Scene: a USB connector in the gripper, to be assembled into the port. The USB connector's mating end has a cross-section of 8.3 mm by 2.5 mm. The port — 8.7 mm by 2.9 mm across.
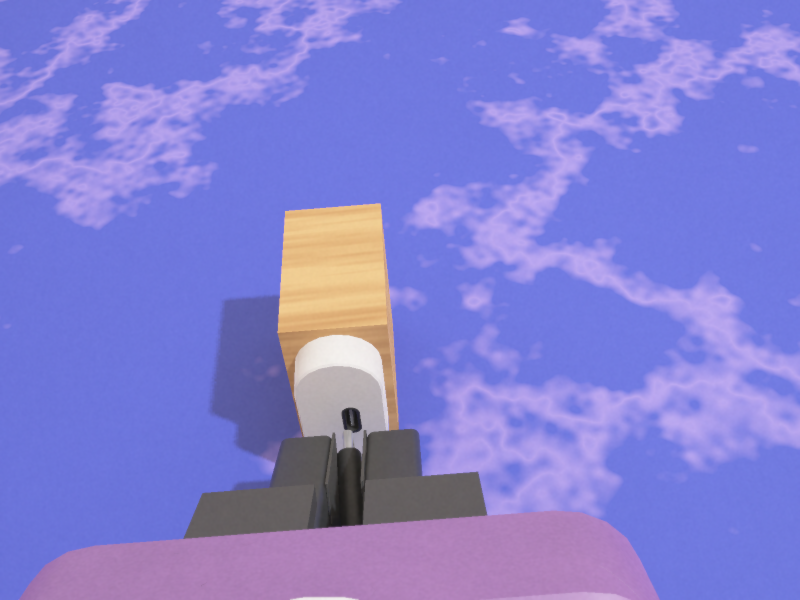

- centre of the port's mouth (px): (351, 420)
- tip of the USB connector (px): (348, 440)
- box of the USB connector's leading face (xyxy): [342, 429, 354, 452]
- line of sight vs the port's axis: 53.3°
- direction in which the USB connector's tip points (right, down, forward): [-0.10, -0.60, 0.79]
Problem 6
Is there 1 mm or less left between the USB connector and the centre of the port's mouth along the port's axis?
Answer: no
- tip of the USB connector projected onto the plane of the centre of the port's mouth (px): (348, 427)
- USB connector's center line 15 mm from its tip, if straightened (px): (349, 493)
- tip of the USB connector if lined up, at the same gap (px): (352, 433)
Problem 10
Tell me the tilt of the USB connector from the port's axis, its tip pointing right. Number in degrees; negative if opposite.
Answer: -2.5
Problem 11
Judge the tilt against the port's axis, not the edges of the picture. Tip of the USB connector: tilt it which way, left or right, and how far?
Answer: 2.5° to the right
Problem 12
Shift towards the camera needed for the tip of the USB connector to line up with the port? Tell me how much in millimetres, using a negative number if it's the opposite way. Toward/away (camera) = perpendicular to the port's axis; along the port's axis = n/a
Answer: 3
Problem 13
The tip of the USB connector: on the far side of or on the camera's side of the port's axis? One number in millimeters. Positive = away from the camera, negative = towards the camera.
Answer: 3
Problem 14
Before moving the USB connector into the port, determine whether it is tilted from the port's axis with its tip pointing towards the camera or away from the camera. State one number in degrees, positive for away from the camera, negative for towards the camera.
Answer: 8.1
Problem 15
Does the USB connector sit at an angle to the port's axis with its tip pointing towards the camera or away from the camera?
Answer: away
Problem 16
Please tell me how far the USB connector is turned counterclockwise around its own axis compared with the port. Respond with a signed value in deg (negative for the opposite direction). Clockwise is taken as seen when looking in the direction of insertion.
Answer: 0.0
